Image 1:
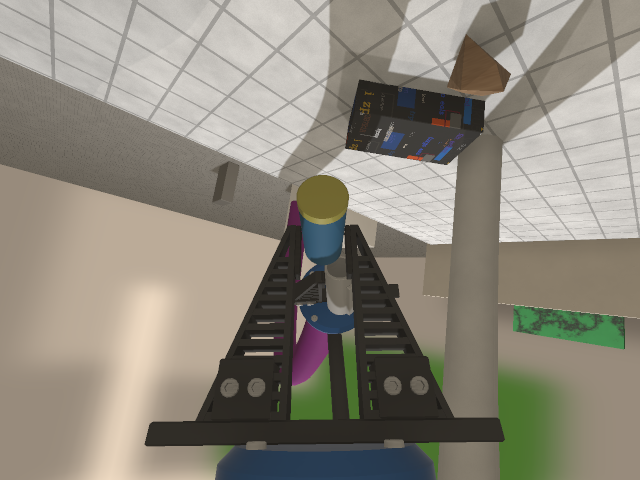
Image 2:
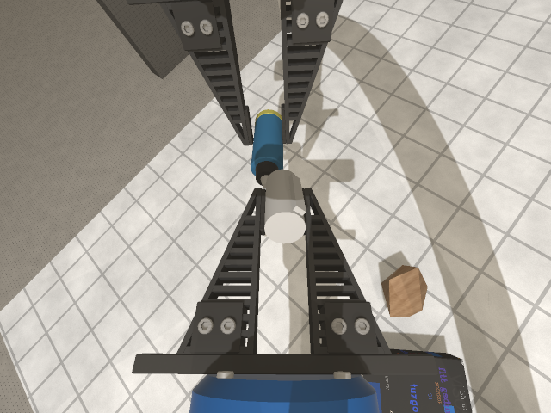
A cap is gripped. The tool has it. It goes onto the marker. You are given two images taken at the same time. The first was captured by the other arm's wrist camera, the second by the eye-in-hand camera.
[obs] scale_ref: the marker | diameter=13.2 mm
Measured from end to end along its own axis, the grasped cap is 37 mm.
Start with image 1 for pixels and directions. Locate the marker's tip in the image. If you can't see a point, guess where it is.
x=323, y=258
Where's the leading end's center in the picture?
x=339, y=267
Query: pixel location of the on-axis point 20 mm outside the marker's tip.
x=323, y=270
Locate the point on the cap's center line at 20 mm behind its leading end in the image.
x=340, y=288
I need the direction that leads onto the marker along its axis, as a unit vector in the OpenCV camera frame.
[0.00, -0.42, -0.91]
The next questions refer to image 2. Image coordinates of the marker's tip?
x=266, y=186
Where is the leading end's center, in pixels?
x=282, y=183
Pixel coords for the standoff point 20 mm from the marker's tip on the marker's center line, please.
x=264, y=216
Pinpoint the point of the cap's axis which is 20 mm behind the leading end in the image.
x=283, y=205
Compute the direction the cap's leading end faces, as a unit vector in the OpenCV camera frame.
[-0.02, -0.59, 0.81]
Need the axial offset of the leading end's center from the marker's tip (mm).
3
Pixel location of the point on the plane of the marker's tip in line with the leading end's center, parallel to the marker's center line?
x=282, y=179
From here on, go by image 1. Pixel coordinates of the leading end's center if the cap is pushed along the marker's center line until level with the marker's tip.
x=339, y=265
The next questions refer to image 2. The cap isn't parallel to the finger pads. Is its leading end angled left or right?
left
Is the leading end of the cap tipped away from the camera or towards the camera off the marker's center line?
away
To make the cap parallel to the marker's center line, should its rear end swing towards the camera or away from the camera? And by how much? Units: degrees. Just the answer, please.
18 degrees away
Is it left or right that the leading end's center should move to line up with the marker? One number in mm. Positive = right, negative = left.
-8
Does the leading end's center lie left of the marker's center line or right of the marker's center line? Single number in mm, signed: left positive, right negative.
-8
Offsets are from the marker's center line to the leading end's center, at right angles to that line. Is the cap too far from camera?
No
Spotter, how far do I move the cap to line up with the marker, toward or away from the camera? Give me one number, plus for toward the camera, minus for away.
-5 mm
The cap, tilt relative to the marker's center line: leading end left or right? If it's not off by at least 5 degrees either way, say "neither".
neither
